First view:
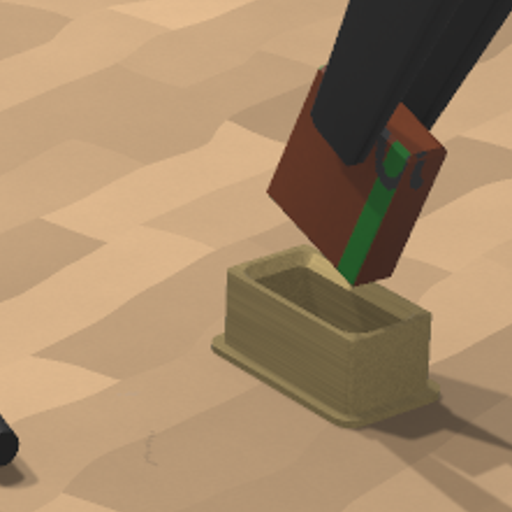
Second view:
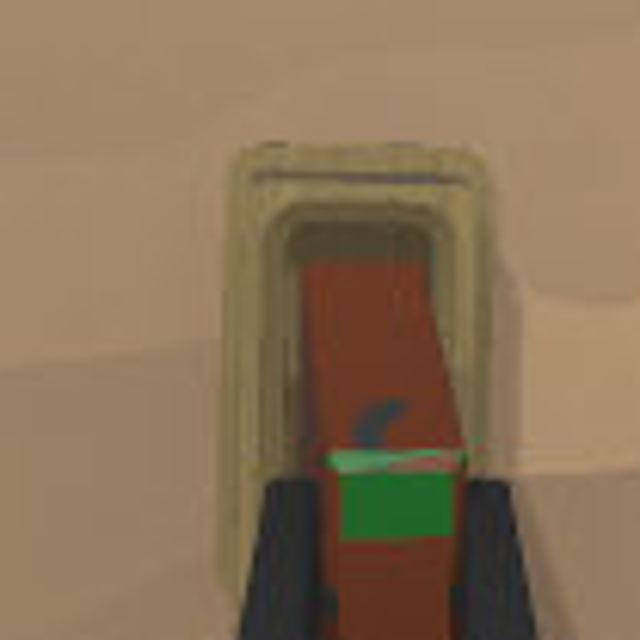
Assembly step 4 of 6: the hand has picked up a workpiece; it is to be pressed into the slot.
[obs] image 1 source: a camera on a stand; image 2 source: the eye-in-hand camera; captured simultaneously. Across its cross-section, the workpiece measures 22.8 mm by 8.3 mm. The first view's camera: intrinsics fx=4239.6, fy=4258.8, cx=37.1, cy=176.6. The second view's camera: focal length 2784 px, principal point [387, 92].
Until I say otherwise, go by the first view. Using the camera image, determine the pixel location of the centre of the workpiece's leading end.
[326, 237]
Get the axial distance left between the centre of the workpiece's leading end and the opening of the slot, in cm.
0.88 cm
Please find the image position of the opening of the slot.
[328, 291]
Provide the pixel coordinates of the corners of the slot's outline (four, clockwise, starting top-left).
[250, 271], [303, 254], [407, 312], [354, 330]
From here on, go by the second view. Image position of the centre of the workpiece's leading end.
[358, 404]
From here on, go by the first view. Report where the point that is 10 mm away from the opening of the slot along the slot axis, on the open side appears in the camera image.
[331, 232]
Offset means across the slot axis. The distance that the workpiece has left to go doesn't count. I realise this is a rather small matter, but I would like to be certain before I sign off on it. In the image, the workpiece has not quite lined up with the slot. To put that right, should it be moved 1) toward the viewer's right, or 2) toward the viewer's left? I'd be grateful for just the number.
1
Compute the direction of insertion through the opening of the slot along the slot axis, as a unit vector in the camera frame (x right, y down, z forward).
[-0.02, 0.91, 0.41]
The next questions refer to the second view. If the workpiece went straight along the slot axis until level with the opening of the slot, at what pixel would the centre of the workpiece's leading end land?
[357, 386]
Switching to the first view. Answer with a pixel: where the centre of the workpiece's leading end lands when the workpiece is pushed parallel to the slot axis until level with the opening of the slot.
[324, 289]
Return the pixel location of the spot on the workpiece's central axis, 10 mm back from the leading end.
[348, 188]
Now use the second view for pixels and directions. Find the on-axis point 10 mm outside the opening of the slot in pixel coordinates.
[358, 421]
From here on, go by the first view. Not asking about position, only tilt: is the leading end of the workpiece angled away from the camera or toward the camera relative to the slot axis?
Away
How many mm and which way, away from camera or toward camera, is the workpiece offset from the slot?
0.7 mm away from the camera.
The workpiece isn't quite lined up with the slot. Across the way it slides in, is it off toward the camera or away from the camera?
away
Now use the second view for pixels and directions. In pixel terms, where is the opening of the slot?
[357, 399]
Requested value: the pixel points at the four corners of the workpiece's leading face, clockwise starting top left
[308, 265], [412, 263], [406, 537], [306, 541]
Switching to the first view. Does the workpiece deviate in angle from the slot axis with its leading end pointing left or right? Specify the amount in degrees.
Left, 16.9°
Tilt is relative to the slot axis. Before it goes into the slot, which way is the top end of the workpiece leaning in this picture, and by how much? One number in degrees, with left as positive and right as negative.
-16.9°
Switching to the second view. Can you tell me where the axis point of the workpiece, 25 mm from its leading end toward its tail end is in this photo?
[391, 609]
